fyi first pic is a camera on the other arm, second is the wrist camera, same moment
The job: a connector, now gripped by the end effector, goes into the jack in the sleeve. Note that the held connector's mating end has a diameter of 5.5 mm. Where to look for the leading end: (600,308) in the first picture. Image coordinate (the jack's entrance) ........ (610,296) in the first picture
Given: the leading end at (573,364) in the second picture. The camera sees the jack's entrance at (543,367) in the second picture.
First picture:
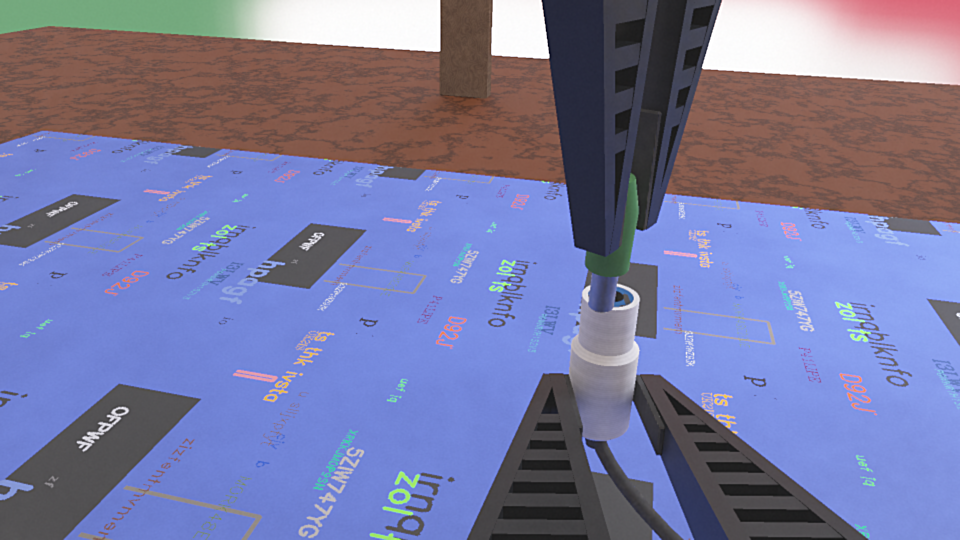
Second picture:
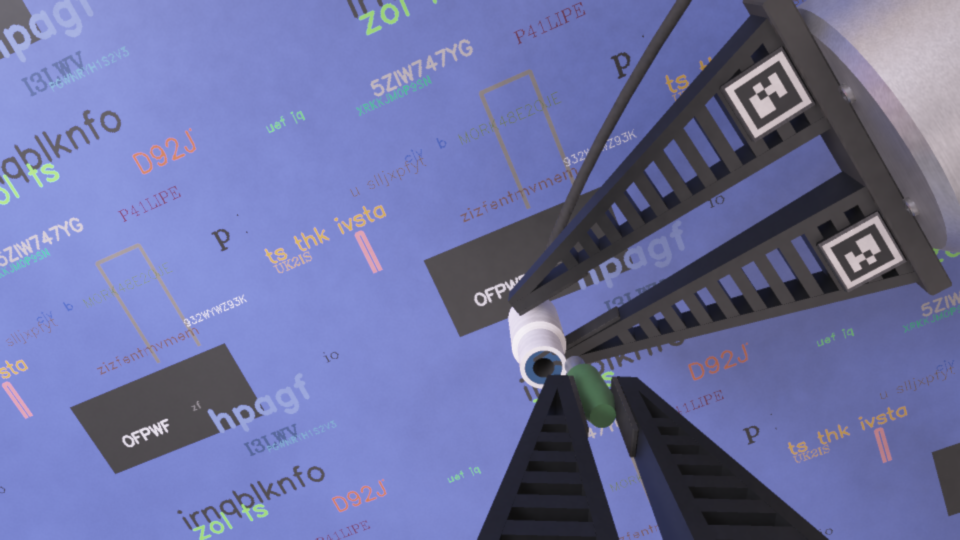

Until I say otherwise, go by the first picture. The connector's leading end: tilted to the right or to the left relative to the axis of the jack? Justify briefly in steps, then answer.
Leading end at (600,308)
10 mm back along its center line: (606,269)
If it were straight, that would be at (604,266)
The difference has a component of 1.7 px to the right
At about 4.85 px/mm, that's 1.7 / 4.85 = 0.4 mm
Its rear end leans asin(0.4 / 10) = 2° that way, so its leading end points to the left
So: Left
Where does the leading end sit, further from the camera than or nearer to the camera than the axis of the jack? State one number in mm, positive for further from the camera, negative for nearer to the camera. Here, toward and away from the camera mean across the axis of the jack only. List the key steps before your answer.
The first picture: leading end at (600,308), jack at (610,296)
The second picture: leading end at (573,364), jack at (543,367)
Let g be the gap along the axis, d the offset away from the first picture's camera, and s the offset to the right in the first picture
s ≈ -2.0 mm
In the first picture it looks -2.8 mm out along the axis: 0.88 g + 0.47 d = -2.8
In the second picture it looks 8.2 mm across the axis (right is positive): -0.98 d - 0.21 s = 8.2
Solving: g = 1.1 mm, d = -7.9 mm
So: -7.9
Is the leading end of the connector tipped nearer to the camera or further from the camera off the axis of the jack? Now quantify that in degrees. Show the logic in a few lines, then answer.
If it were straight, the connector would be seen about 61° from end-on
It's seen about 55° from end-on
Its rear end leans 61 - 55 = 6° nearer to the camera, so its leading end points further from the camera
So: 6° further
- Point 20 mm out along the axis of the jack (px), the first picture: (619,214)
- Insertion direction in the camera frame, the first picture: [-0.01, 0.89, 0.45]
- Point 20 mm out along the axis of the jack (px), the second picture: (551,404)
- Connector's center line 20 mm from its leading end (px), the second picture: (591,395)
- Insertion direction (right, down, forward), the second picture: [0.00, -0.32, 0.95]
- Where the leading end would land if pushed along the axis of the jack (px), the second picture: (573,362)
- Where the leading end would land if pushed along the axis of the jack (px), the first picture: (599,312)
